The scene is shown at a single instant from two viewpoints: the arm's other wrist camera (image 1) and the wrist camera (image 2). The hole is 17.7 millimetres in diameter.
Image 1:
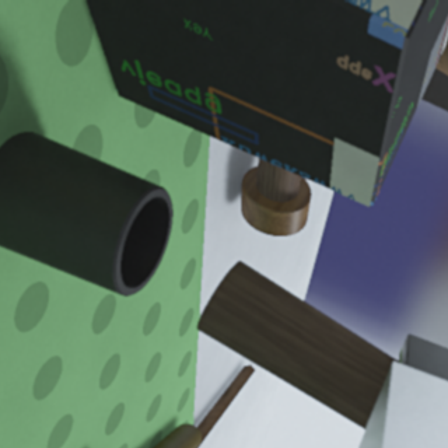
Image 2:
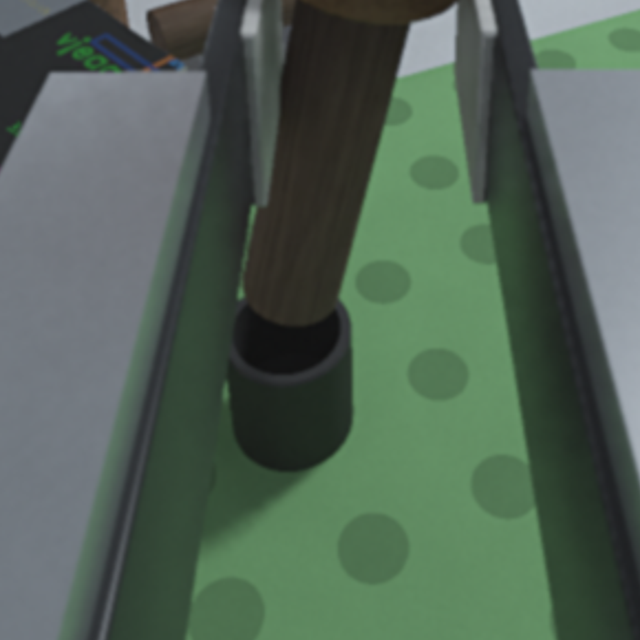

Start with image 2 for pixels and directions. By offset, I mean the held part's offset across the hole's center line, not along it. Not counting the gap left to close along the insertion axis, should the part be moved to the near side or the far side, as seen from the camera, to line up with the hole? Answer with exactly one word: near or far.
far
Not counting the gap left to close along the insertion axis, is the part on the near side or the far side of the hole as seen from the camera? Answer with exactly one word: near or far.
near
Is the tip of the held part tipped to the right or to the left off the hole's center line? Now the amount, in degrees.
Left, 12°
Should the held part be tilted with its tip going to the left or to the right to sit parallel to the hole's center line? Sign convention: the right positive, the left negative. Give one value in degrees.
12
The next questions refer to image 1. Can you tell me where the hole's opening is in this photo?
[146, 243]
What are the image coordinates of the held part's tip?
[219, 295]
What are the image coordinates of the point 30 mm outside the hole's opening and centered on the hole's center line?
[301, 307]
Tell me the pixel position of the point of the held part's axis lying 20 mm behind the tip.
[316, 354]
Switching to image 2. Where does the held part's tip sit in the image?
[291, 285]
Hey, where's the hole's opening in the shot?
[286, 328]
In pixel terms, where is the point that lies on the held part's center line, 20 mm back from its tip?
[313, 186]
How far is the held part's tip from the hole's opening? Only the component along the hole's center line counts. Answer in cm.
1.64 cm
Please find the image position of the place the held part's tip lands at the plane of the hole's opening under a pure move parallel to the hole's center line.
[295, 356]
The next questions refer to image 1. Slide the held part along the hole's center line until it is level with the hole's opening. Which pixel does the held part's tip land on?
[129, 258]
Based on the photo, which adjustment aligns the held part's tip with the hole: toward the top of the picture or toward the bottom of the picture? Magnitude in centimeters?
Up, 0.37 cm
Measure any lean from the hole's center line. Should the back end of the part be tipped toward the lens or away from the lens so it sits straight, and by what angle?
Toward the lens, 6°
